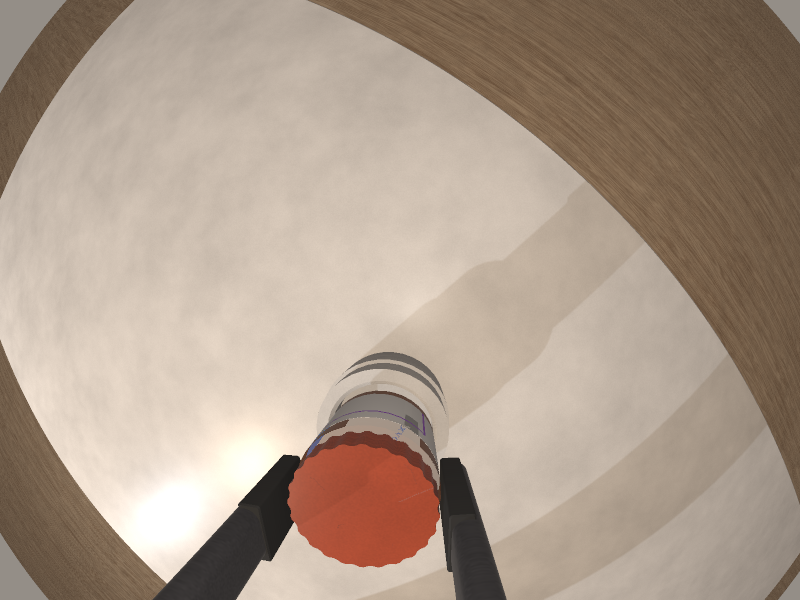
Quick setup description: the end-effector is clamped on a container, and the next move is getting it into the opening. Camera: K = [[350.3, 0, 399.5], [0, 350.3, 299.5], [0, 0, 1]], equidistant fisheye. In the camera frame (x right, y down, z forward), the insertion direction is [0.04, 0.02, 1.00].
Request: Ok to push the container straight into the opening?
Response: Yes. It's lined up and straight, so push it straight in.
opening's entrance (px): (381,433)
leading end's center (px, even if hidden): (381,439)
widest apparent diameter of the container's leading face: 96 px
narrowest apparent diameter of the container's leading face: 87 px
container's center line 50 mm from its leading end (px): (368,486)
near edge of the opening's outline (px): (394,386)
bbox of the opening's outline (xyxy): [331, 384, 433, 478]
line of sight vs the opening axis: 21 degrees
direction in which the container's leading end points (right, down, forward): [0.04, 0.03, 1.00]
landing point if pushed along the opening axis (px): (382,433)
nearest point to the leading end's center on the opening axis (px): (380,439)
